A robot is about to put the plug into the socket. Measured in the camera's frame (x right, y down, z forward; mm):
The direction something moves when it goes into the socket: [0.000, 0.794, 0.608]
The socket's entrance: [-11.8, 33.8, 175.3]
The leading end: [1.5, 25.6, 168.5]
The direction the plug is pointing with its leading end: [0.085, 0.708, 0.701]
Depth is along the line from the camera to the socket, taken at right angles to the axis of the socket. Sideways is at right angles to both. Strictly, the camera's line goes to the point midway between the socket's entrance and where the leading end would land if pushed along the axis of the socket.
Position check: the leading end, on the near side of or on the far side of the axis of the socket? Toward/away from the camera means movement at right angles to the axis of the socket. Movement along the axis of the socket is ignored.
Near side
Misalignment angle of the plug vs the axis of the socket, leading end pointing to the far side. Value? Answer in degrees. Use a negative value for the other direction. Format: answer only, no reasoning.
7
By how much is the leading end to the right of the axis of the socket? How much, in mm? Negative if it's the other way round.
13
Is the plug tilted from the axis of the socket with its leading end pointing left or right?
Right
